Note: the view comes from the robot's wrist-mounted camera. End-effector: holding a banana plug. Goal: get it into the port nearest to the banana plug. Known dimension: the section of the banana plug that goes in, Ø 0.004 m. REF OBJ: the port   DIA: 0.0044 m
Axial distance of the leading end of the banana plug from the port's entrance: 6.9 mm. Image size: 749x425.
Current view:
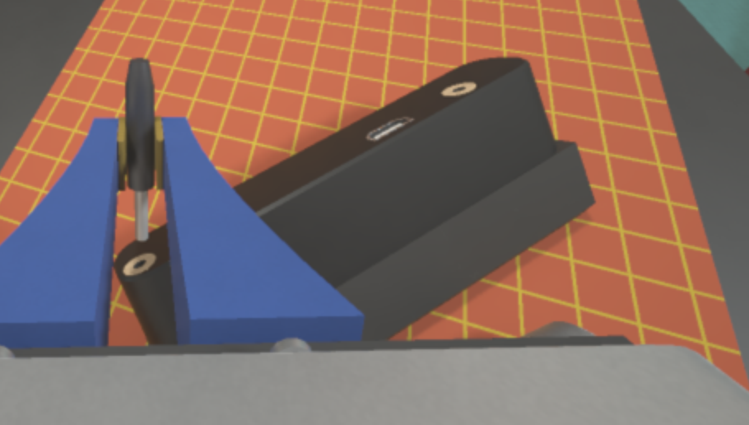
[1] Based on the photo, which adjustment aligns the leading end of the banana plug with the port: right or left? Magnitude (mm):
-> 3.8 mm left

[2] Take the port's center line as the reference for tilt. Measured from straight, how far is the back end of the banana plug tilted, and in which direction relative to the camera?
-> 15°, toward the camera

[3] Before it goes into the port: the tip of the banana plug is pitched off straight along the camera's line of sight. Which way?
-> Away from the lens

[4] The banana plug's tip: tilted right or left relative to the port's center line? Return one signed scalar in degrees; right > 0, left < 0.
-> -20

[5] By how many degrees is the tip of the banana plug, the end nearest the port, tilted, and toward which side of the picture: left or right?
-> 20° to the left

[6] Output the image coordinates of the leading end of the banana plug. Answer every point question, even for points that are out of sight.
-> (141, 238)

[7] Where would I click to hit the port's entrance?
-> (139, 264)

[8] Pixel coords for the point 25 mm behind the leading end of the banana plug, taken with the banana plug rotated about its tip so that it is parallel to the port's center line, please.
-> (107, 164)

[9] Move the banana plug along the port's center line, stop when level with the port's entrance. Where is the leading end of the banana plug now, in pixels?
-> (151, 258)
